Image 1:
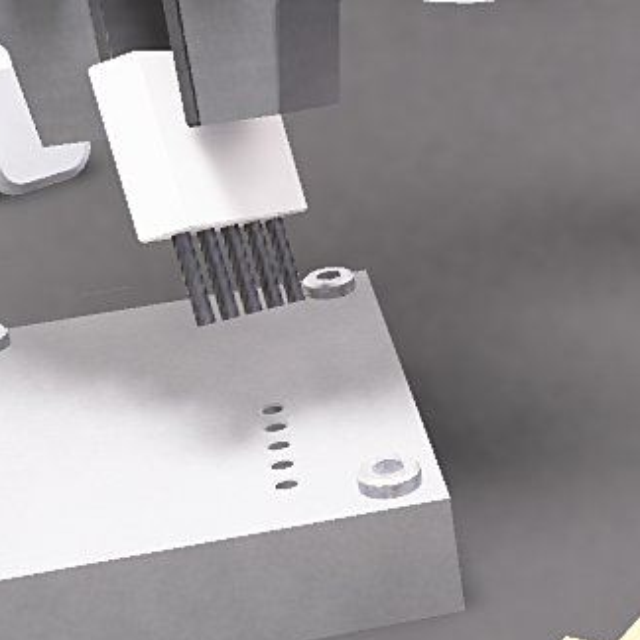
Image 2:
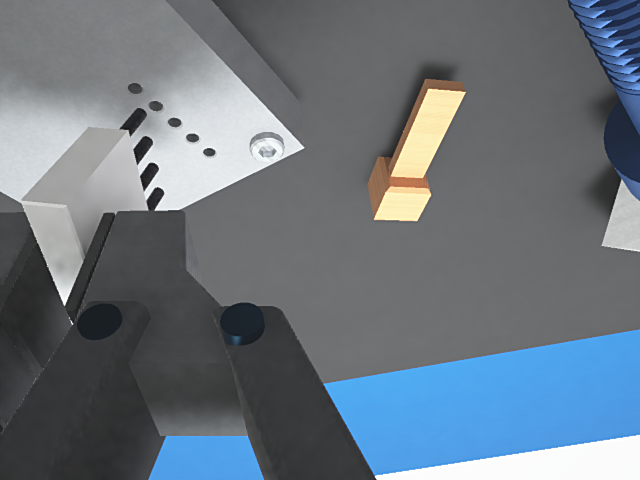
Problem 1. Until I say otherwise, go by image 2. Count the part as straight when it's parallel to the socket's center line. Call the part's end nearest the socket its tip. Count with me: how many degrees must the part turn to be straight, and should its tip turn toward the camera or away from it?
11 degrees, toward the camera.

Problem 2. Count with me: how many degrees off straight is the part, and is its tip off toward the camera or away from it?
11 degrees, away from the camera.

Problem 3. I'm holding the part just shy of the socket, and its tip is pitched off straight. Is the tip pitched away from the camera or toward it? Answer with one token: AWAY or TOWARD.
AWAY

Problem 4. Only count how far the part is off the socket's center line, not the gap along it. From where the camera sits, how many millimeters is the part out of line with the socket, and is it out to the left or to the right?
3 mm, to the left

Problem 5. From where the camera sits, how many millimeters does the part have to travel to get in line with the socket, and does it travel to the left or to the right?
3 mm, to the right

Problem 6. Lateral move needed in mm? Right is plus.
3 mm

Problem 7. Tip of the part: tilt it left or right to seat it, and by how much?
Left by 19°

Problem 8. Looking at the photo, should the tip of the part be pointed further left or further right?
It should be pointed further left.

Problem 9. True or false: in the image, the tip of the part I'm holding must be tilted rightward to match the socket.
False

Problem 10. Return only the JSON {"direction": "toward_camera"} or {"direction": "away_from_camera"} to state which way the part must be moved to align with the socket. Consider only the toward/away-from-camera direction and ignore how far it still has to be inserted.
{"direction": "away_from_camera"}

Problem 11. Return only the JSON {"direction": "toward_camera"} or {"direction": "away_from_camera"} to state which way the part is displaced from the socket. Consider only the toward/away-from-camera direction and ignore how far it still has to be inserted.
{"direction": "toward_camera"}

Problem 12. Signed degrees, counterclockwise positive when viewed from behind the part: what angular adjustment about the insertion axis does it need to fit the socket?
+29
